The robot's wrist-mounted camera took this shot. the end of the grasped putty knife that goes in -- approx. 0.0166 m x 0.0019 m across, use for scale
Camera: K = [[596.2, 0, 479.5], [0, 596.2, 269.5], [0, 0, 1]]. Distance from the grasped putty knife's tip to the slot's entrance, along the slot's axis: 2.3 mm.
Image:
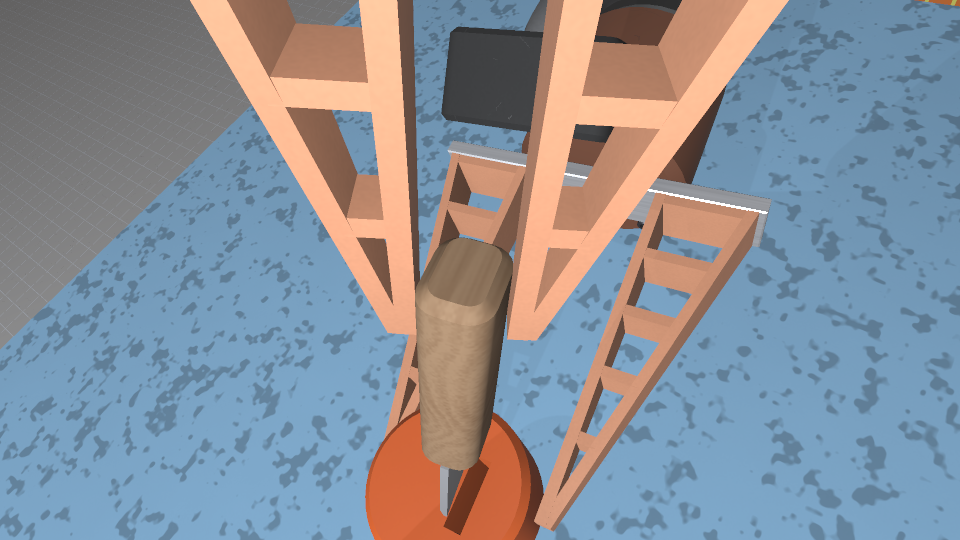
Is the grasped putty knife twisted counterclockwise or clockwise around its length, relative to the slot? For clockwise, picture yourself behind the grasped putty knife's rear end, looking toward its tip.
counterclockwise
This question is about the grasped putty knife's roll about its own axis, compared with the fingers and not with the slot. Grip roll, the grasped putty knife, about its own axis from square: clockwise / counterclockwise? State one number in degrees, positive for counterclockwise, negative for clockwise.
-17
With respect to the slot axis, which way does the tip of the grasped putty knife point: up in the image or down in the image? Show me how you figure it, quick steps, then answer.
Tip at (454, 491)
50 mm back along its center line: (459, 397)
If it were straight, that would be at (379, 442)
The difference has a component of 44.2 px up in the image
At about 4.97 px/mm, that's 44.2 / 4.97 = 8.9 mm
Its rear end leans asin(8.9 / 50) = 10° that way, so its tip points down in the image
So: down
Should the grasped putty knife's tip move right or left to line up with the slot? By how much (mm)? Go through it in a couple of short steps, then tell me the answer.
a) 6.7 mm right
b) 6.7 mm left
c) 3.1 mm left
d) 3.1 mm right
Tip at (454, 491), slot at (467, 493)
Gap along the axis ≈ 2.3 mm
Pushed straight in, it lands at (456, 493)
Its miss has a component of 11.1 px left
Scale that way ≈ 3.6 px/mm
Offset = 11.1 / 3.6 = 3.1 mm
So: d
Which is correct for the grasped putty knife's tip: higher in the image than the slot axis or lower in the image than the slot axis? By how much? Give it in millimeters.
0.3 mm higher
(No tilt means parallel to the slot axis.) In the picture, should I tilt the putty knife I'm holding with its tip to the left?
No
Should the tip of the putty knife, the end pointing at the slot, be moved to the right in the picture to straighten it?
Yes
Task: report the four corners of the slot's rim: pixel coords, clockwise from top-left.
(474, 455), (491, 462), (460, 535), (443, 526)
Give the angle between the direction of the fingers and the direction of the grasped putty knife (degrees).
0
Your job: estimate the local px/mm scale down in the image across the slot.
3.9
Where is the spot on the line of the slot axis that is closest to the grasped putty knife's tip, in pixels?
(465, 492)
